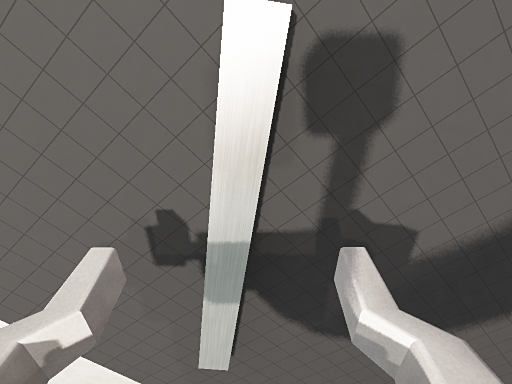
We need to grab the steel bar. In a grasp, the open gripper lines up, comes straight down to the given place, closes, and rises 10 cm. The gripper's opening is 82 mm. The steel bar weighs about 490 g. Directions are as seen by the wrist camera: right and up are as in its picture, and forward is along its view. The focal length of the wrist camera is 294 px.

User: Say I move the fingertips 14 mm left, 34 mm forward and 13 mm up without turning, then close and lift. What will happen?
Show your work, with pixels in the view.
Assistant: Open fingertips: [125, 222] and [289, 221]
Their height above the table: 6 mm
Way in: clear.
The fingers overlap it by 7 mm from their tips.
Width at the pads: 21 mm
Once gripped, the pads press on it head-on.
Weight: about 490 g
Center of mass: [228, 248], 18 mm horizontally from the middle of where it's gripped
The pads can hold that.
Answer: It's held firmly, and lifts cleanly.

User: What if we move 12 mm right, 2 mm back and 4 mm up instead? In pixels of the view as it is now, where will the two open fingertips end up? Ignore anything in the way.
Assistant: [151, 255] and [370, 255]

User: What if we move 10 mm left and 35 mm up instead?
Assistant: [94, 173] and [309, 172]

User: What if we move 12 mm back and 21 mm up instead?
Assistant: [106, 213] and [346, 212]

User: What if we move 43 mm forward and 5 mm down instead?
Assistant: [158, 253] and [314, 253]
